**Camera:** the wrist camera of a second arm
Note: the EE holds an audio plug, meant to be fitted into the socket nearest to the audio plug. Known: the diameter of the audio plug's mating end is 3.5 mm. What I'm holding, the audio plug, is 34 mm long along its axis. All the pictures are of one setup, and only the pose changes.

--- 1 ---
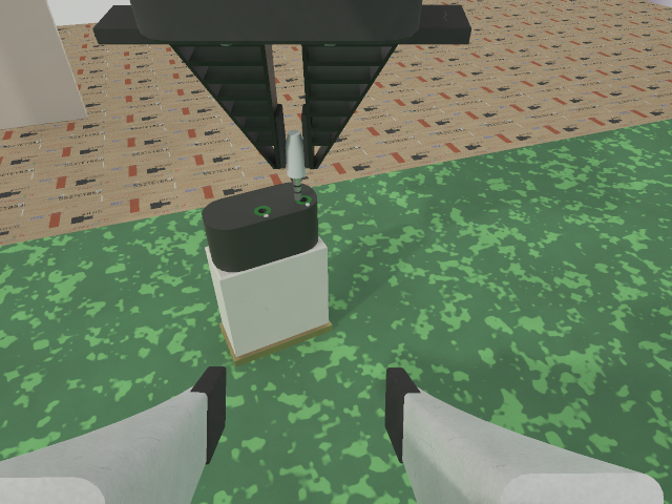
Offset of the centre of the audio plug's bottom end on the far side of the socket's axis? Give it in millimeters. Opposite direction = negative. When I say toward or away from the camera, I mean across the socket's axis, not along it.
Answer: 0
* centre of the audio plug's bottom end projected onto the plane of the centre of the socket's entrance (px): x=298, y=199

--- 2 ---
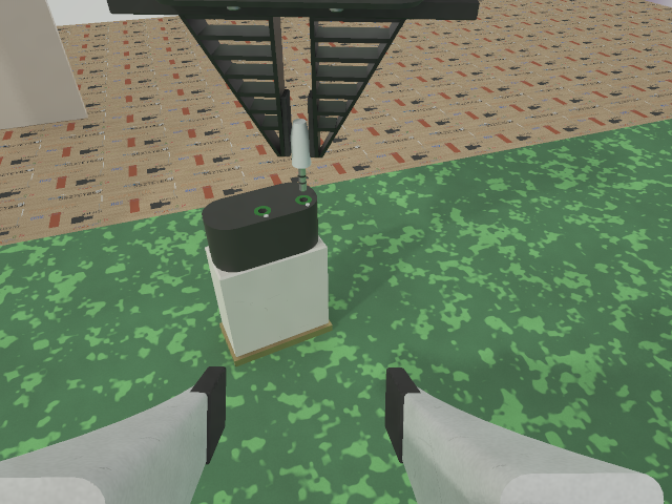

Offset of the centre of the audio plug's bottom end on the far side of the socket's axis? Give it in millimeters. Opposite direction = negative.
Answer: 0
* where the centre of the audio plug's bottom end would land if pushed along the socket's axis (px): x=303, y=199

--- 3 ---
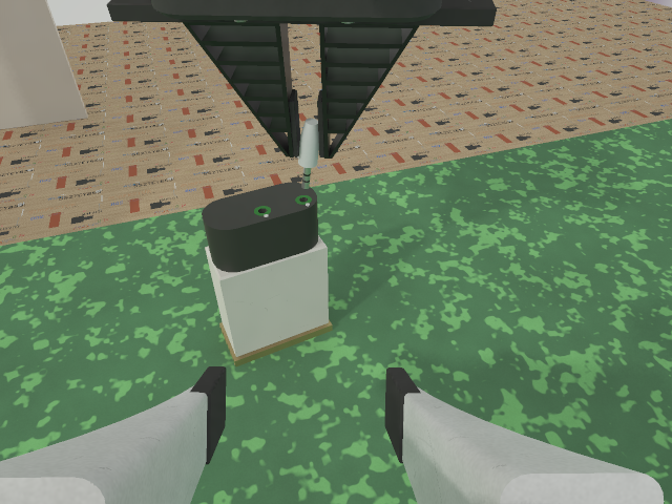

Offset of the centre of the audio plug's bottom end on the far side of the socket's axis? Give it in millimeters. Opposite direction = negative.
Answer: 0
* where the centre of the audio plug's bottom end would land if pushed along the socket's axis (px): x=305, y=200

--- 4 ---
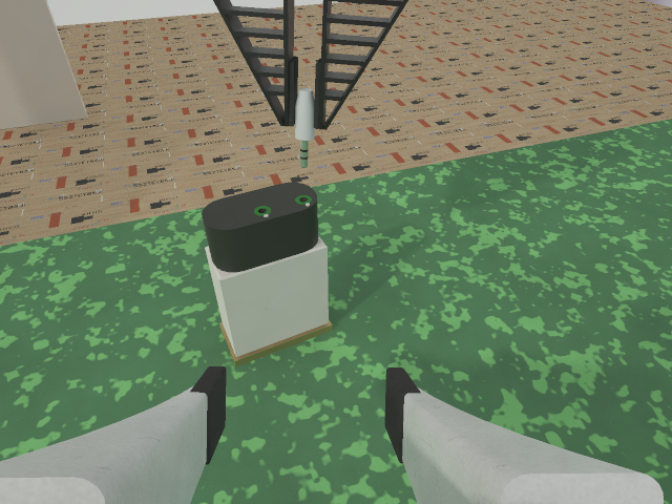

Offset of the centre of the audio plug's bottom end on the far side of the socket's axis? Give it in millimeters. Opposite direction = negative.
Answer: 1
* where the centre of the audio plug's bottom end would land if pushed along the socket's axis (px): x=305, y=198

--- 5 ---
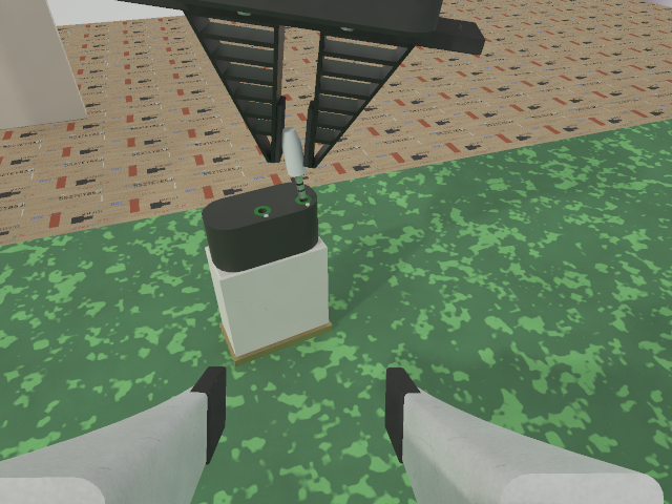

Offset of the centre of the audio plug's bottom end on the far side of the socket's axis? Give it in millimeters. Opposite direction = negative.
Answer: -3
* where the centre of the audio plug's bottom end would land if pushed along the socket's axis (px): x=303, y=203

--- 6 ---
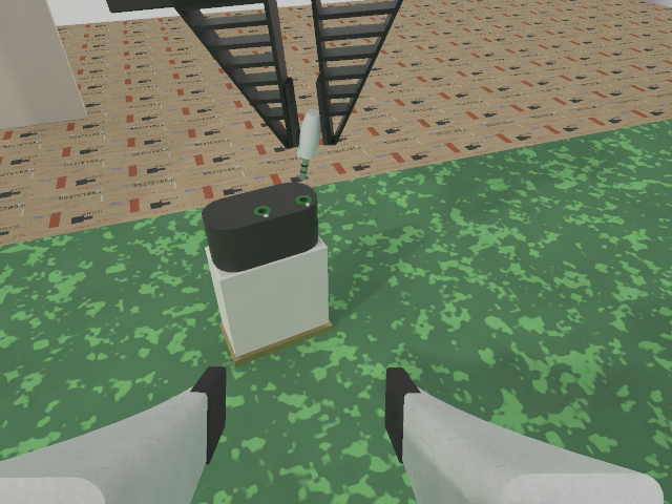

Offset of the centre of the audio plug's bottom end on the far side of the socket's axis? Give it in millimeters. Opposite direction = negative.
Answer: 0
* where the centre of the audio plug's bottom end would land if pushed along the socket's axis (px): x=303, y=200

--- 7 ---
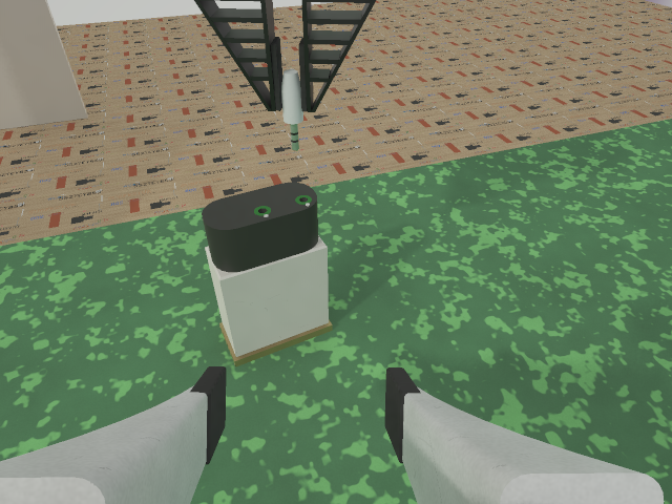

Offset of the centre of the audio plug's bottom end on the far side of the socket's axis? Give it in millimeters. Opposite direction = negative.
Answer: 3
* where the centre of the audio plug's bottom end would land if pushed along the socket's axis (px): x=298, y=196
